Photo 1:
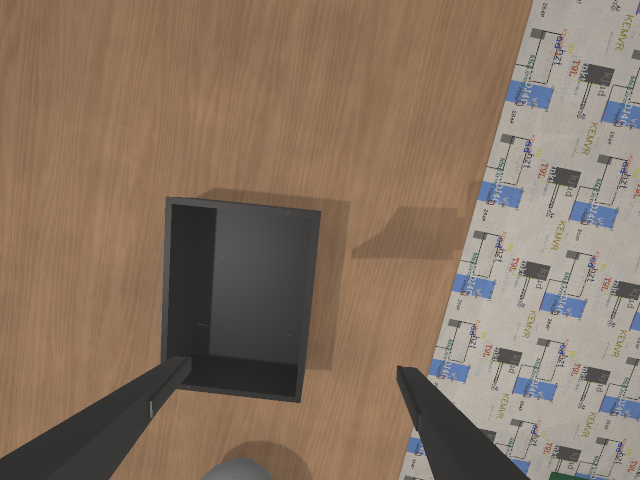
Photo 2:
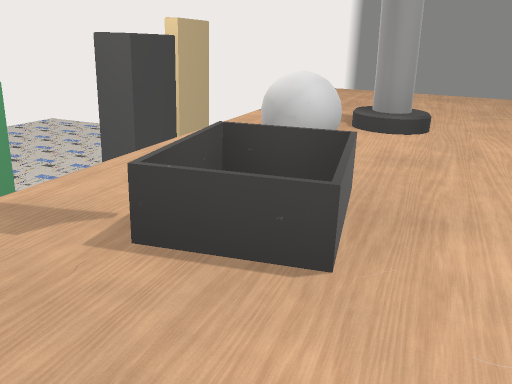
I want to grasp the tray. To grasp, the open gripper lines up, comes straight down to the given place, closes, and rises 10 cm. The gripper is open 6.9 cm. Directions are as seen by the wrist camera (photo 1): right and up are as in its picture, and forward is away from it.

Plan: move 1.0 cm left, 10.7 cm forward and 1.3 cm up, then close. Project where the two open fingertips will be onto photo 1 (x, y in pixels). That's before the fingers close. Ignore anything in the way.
(244, 279) and (341, 283)

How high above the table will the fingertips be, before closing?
1.6 cm

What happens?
It's held firmly, and lifts cleanly.

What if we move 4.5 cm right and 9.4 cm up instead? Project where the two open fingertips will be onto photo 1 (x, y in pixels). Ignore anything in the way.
(325, 85) and (532, 89)

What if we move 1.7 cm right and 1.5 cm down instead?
(243, 407) and (448, 417)

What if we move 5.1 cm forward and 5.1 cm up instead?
(236, 221) and (369, 225)

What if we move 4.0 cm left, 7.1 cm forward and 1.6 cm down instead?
(177, 338) and (294, 343)

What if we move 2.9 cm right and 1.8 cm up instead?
(276, 310) and (482, 319)

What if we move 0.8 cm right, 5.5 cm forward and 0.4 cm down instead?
(252, 326) and (382, 331)

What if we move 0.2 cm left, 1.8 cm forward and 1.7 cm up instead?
(207, 301) and (379, 308)
